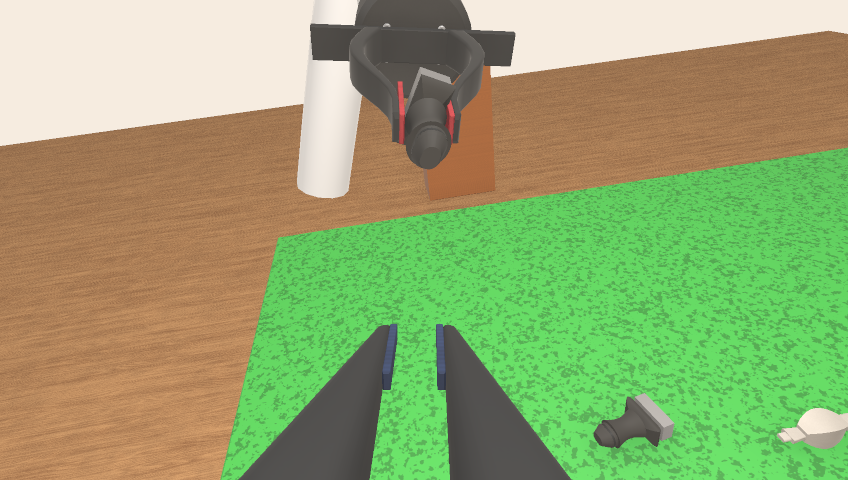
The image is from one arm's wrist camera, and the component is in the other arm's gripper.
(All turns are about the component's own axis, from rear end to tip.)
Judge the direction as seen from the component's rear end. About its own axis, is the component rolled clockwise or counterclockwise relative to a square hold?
counterclockwise
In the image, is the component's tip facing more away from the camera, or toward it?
toward
